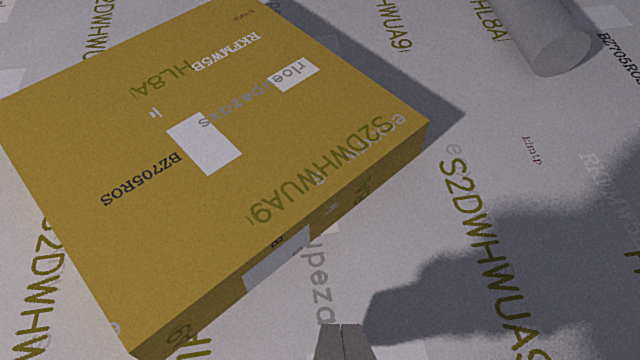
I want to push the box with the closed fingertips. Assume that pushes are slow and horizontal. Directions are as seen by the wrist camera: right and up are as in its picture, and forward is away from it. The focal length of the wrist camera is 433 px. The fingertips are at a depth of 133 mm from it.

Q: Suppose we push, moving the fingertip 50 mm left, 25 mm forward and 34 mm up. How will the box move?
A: It slides, and turns clockwise by about 10° (seen from above).

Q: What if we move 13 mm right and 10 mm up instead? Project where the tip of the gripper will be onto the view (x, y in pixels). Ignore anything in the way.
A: (384, 312)
